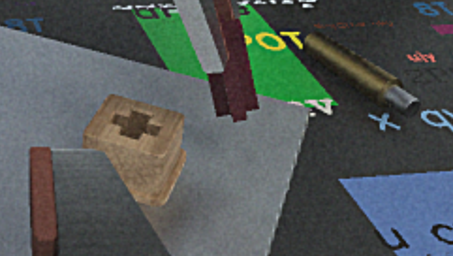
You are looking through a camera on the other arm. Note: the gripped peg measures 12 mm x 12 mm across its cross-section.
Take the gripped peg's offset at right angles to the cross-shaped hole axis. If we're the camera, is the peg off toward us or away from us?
away from us
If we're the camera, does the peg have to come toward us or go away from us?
toward us
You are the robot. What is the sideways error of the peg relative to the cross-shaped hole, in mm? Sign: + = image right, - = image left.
+27.3 mm
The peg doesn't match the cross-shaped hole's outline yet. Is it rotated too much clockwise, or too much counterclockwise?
It's rotated too much counterclockwise.
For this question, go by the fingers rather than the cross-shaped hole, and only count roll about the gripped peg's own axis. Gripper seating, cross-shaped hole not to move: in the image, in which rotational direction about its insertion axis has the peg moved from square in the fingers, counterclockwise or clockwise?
Counterclockwise
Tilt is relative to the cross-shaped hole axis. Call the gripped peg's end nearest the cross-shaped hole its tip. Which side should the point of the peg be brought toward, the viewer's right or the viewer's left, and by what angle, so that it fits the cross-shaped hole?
The viewer's left, 18°
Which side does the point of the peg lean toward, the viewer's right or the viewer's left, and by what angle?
The viewer's right, 18°
